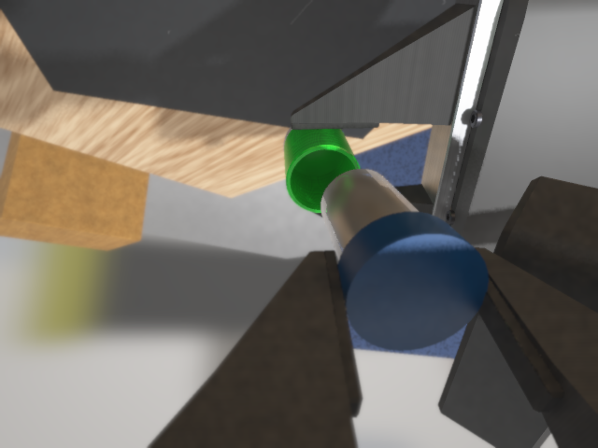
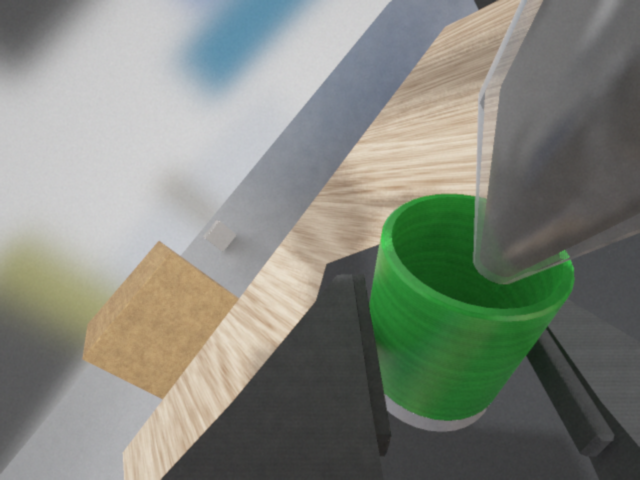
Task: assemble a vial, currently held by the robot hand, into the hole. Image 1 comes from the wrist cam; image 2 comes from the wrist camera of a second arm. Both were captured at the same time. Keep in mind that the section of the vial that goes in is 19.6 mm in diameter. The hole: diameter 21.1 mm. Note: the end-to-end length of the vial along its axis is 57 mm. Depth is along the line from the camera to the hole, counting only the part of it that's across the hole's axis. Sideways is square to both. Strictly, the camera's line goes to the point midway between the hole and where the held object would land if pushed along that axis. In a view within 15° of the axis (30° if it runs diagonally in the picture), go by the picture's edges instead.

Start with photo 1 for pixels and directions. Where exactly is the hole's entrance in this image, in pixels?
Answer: (323, 181)

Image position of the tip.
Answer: (343, 182)

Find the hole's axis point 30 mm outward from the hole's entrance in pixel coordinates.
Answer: (338, 237)

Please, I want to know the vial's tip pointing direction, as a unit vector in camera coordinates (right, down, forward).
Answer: [-0.08, -0.44, 0.89]

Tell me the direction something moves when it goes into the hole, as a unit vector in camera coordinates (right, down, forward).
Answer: [-0.04, -0.56, 0.83]

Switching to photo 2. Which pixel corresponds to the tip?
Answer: (494, 267)

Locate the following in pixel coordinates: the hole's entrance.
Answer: (473, 244)

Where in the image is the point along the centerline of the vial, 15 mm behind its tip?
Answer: (576, 154)

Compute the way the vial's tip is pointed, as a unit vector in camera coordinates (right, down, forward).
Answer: [-0.13, 0.70, 0.70]

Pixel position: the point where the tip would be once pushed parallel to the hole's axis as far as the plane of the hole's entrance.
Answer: (489, 277)

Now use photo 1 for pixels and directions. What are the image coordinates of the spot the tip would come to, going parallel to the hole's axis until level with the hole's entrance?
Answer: (342, 180)

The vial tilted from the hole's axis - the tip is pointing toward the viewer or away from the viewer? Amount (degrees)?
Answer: Away, 7°

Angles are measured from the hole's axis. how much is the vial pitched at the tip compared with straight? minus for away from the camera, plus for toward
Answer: -7°

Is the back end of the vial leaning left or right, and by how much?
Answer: Right, 5°
